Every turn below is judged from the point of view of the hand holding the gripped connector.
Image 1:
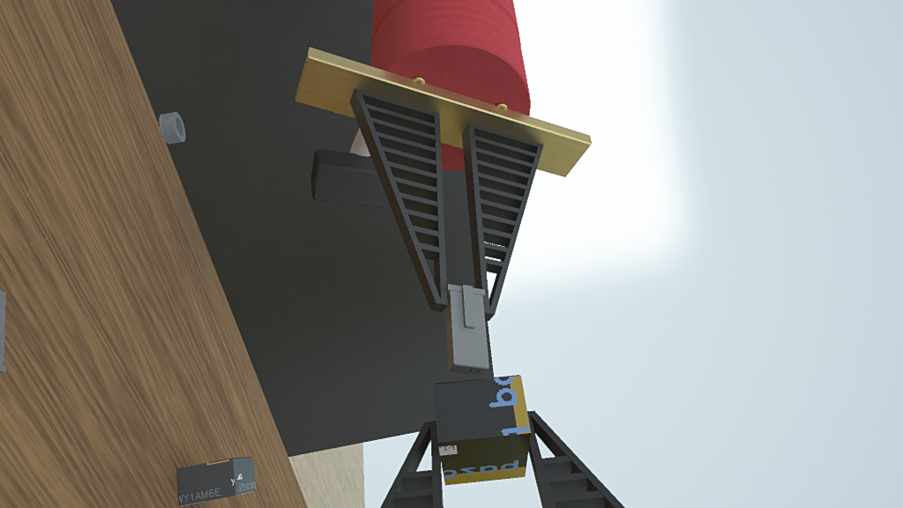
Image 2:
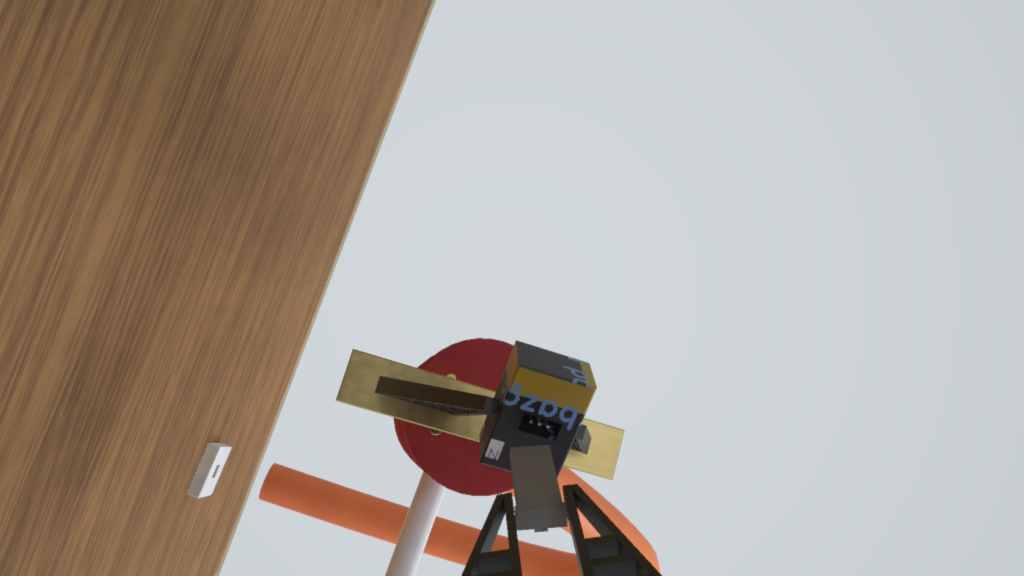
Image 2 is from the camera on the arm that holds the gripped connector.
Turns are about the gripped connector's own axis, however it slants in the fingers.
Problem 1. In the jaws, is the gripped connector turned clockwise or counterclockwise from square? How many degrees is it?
Clockwise, 4°
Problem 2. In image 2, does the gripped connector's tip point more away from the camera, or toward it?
Away
